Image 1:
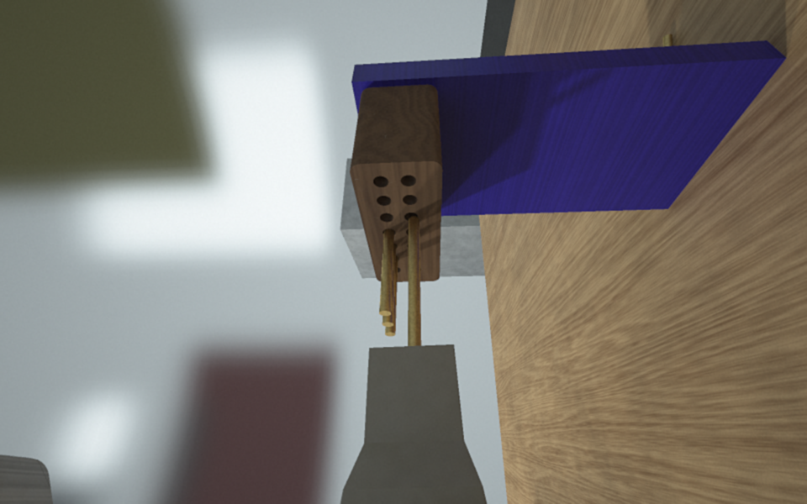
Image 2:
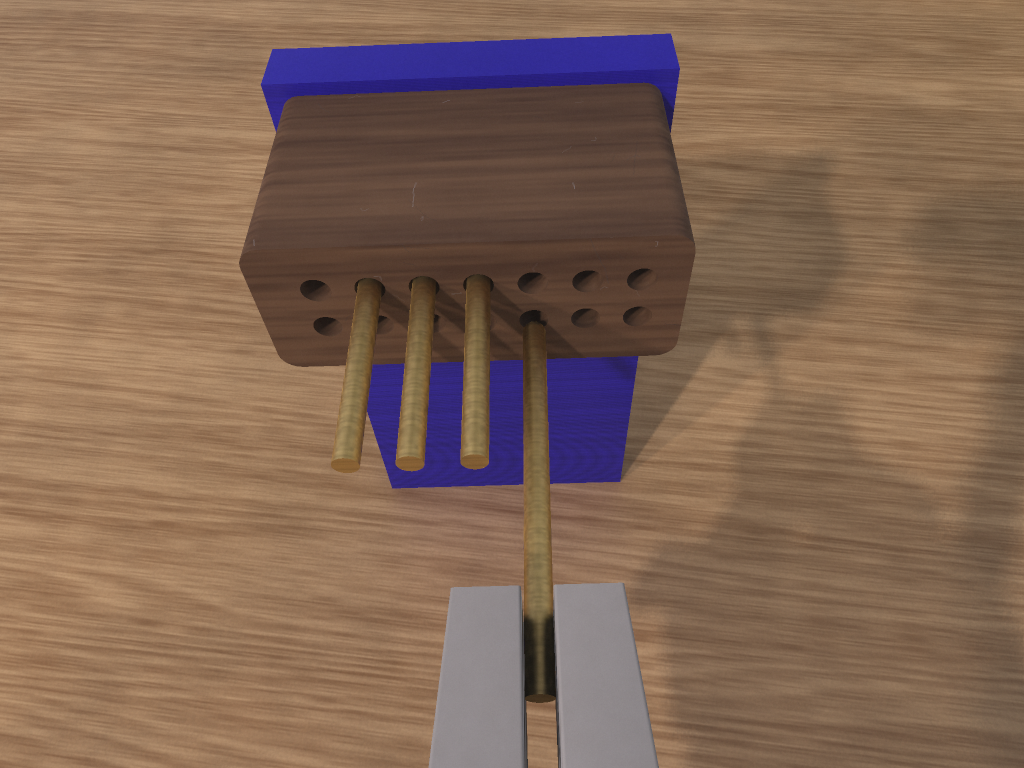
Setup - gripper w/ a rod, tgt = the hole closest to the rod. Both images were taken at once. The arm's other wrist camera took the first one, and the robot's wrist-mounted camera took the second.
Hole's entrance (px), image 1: (411, 216)
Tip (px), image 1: (413, 217)
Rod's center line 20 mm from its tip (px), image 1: (414, 263)
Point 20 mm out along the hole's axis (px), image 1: (410, 262)
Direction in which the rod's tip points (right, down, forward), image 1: [0.01, -0.83, 0.56]
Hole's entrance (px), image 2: (533, 319)
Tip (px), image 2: (534, 324)
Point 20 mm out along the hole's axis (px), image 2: (537, 413)
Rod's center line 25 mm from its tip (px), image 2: (536, 443)
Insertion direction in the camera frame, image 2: [-0.02, -0.80, 0.60]
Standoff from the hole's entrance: 0.2 mm
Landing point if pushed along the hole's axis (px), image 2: (534, 323)
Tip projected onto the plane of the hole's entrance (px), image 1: (413, 216)

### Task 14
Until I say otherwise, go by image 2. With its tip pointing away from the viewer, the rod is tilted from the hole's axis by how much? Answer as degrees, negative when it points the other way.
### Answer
0

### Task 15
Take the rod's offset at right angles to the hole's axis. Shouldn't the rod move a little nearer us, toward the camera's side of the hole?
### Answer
Yes

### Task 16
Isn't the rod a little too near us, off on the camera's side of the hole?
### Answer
No
